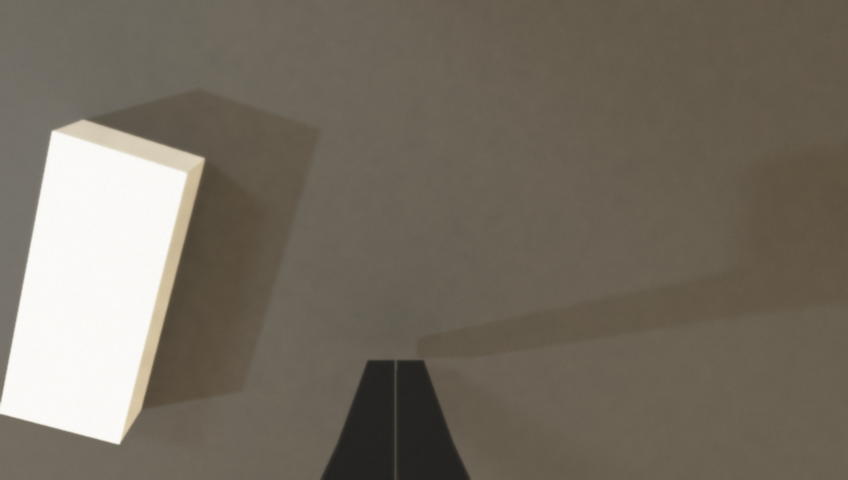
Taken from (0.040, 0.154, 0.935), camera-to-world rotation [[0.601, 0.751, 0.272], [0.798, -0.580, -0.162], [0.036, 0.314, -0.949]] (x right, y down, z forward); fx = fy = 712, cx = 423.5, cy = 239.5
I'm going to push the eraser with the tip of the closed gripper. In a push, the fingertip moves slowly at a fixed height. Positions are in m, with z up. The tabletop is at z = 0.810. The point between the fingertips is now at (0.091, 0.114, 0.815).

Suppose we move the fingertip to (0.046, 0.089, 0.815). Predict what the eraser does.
It slides, and turns counterclockwise by about 20° (seen from above).
